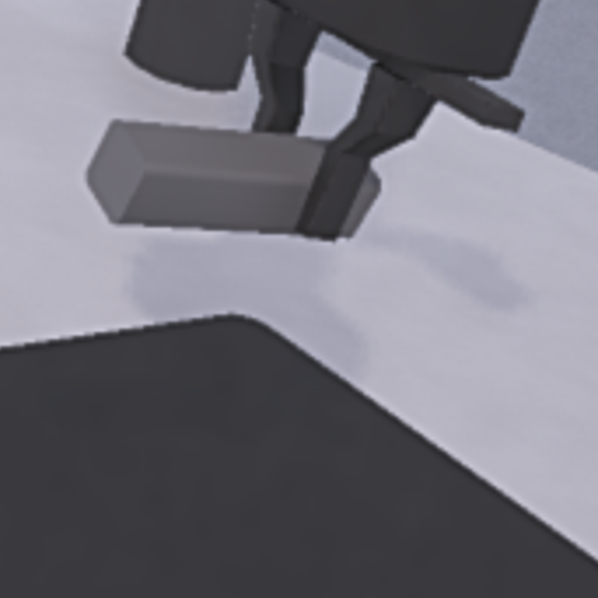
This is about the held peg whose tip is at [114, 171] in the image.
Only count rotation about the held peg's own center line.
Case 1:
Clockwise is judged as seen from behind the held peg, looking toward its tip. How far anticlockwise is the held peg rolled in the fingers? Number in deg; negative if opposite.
16

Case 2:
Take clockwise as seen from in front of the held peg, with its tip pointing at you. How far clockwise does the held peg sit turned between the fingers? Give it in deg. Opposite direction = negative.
16
